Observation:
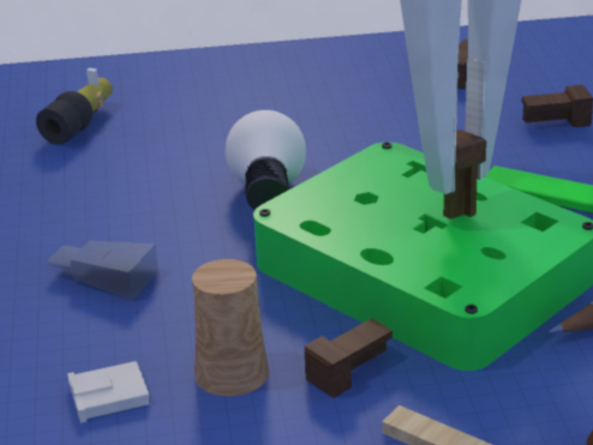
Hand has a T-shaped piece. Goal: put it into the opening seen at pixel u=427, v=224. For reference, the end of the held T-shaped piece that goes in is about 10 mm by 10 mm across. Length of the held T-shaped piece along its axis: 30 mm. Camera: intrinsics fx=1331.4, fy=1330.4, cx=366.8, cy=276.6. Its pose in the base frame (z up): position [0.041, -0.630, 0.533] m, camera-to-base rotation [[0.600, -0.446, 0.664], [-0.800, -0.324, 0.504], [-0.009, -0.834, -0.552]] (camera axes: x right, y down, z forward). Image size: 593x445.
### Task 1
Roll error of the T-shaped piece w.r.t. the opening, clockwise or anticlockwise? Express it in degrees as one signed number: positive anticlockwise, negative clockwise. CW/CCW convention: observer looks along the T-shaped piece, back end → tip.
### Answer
-10

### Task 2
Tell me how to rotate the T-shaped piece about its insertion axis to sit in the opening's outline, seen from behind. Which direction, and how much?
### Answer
Counterclockwise, 10 degrees

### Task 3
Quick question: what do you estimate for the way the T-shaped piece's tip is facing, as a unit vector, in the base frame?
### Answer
[-0.13, -0.09, -0.99]

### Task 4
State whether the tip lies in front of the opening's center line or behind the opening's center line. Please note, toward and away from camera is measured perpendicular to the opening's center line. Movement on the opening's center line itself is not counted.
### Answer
behind

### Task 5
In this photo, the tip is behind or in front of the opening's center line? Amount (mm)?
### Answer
5.5 mm behind

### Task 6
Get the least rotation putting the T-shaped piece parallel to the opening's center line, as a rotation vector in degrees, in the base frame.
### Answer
[5, -7, 0]

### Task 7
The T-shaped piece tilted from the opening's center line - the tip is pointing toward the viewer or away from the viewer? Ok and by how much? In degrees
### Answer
9 degrees toward

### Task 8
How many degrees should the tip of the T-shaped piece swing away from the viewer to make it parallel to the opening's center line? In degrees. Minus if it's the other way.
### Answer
9

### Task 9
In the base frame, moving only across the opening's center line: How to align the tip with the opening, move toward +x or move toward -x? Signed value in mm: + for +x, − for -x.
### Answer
-10.3

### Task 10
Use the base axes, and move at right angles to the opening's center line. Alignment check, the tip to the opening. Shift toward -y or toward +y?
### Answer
+y

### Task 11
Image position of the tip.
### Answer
(456, 215)

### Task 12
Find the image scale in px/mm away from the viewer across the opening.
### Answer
1.4

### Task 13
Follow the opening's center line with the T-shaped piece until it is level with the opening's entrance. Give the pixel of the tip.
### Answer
(456, 217)
